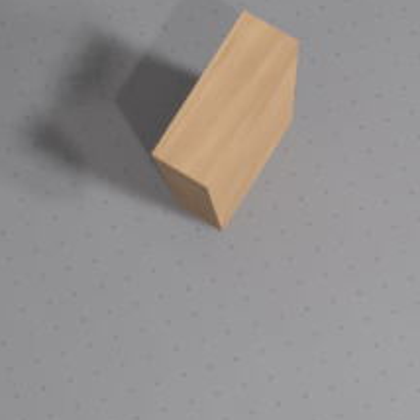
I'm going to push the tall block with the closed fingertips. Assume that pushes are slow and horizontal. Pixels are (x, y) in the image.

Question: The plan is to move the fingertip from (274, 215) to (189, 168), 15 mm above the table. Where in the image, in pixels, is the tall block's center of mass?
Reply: (231, 135)

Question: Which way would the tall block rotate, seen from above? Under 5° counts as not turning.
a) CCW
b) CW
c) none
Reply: b
